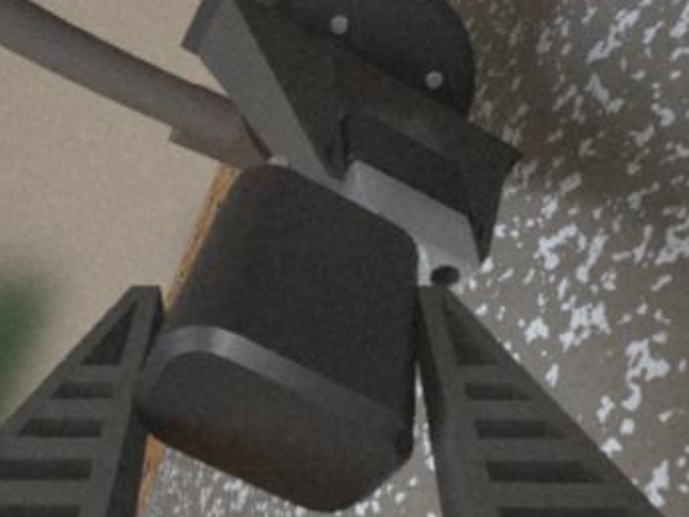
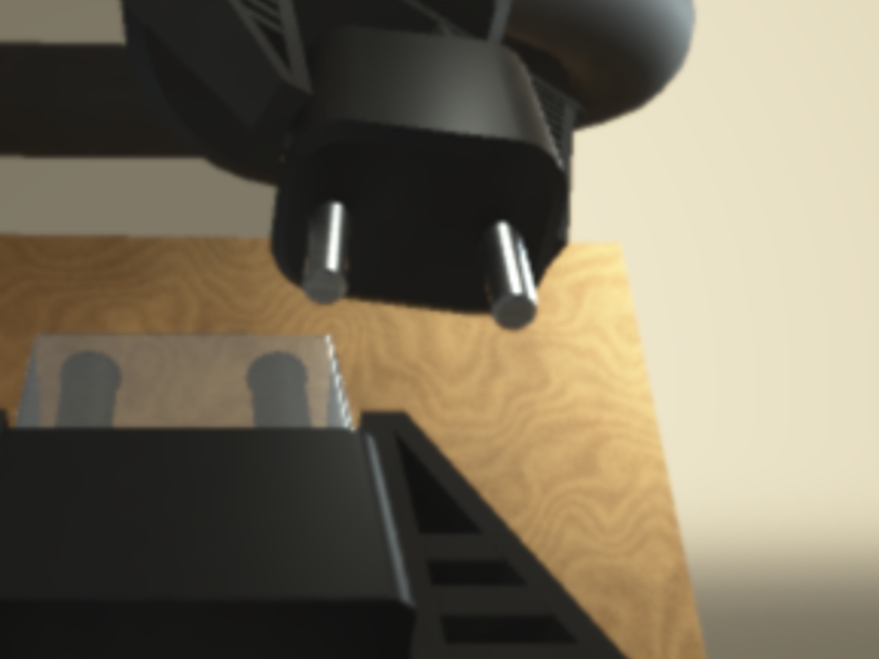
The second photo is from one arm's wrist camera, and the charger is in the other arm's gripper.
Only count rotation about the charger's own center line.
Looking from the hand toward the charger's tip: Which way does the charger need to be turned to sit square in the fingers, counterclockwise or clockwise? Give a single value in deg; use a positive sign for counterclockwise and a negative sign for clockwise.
27

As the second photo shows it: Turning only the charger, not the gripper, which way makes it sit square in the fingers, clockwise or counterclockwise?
clockwise

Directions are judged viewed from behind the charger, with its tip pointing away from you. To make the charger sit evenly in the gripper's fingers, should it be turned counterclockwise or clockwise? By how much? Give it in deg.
27° counterclockwise
